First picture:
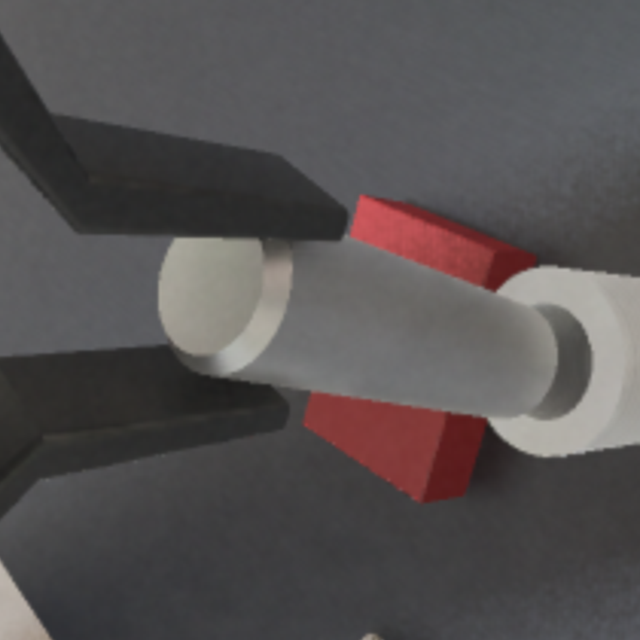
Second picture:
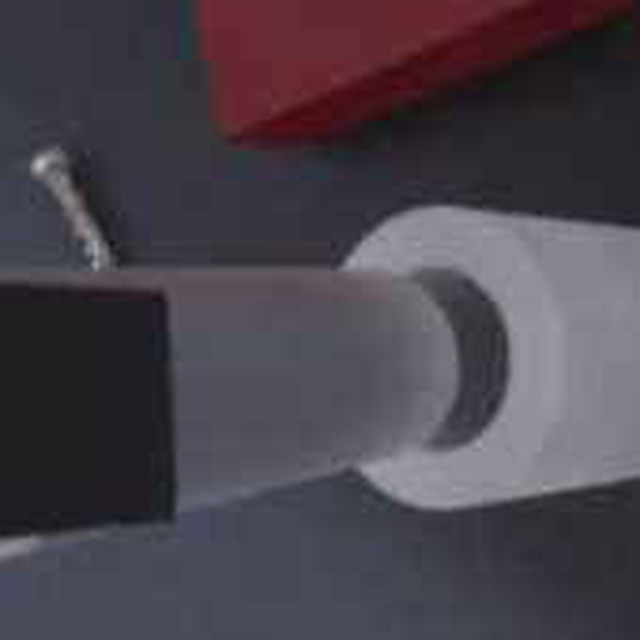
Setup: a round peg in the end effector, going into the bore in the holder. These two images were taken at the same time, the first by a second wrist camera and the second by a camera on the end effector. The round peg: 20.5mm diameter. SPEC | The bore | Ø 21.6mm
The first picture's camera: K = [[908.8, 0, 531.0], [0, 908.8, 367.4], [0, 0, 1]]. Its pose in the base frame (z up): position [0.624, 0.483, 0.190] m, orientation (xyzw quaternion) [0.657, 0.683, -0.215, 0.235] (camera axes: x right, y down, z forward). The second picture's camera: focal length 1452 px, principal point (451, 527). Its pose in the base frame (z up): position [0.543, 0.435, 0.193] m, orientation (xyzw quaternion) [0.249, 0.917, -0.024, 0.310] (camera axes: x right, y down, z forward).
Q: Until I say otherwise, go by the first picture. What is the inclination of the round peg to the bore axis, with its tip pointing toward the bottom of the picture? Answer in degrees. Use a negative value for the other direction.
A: 8
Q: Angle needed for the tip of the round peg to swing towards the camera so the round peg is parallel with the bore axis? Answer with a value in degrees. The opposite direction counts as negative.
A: 8
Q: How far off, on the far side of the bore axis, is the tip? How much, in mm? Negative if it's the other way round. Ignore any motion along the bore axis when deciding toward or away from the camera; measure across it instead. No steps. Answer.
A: 0
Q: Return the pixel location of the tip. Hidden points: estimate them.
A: (510, 361)
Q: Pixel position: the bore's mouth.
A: (543, 361)
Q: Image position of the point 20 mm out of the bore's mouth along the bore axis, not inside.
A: (472, 362)
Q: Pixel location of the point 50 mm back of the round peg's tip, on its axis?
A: (314, 309)
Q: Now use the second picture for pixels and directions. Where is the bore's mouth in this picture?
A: (433, 360)
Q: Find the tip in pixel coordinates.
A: (380, 363)
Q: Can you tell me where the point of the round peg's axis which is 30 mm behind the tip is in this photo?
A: (234, 382)
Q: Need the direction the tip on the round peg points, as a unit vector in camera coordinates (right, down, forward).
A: [0.41, -0.16, 0.90]
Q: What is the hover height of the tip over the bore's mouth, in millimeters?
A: 10 mm
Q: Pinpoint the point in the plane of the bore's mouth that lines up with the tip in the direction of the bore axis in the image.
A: (434, 362)
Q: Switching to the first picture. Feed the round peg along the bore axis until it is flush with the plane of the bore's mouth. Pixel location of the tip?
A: (544, 361)
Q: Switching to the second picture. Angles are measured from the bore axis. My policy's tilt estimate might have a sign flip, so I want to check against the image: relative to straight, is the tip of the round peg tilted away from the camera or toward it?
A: The tip is tilted away from the camera.
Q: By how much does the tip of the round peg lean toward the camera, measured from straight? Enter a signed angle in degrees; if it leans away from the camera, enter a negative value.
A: -11°
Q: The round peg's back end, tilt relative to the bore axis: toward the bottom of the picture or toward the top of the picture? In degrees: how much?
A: down, 3 degrees
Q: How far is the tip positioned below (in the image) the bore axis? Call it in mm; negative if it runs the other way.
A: 0
